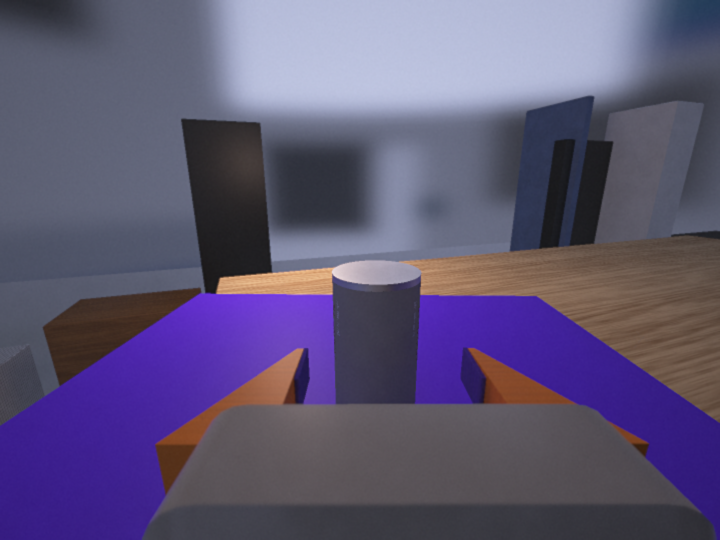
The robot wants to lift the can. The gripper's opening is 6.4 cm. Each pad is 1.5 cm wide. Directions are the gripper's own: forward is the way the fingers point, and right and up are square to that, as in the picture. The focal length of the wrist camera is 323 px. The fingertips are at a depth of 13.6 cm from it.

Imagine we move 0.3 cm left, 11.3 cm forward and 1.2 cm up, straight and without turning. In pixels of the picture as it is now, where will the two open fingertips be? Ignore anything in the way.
(328, 267) and (413, 266)

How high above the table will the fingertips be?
12.5 cm

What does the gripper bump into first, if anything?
The can
